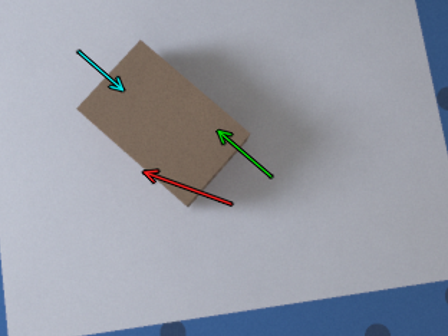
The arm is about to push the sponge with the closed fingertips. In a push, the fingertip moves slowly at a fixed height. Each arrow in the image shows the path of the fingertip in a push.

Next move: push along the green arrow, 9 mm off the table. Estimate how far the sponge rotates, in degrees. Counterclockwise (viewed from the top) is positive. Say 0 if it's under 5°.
15
